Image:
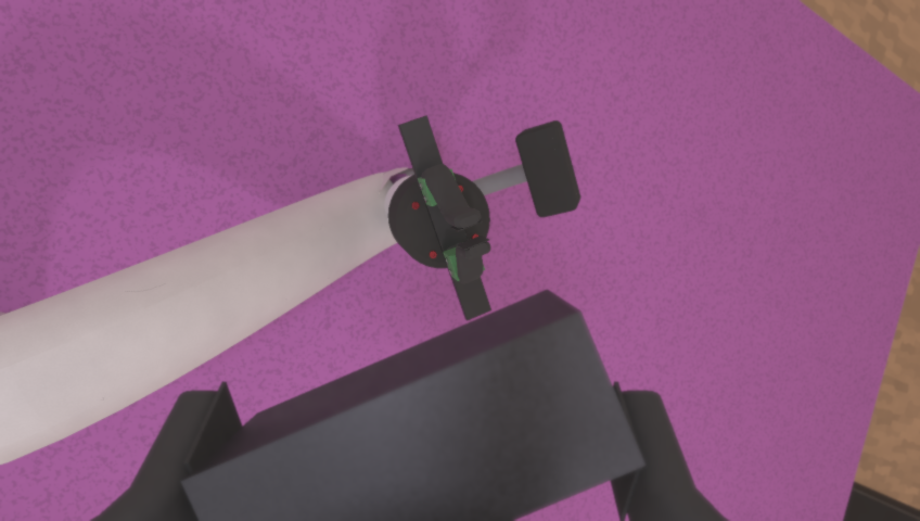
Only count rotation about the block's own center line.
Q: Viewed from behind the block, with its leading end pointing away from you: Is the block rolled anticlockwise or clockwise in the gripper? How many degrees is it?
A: 23° anticlockwise

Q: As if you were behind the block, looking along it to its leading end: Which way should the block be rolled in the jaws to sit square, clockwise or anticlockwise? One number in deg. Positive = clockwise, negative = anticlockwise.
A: 23
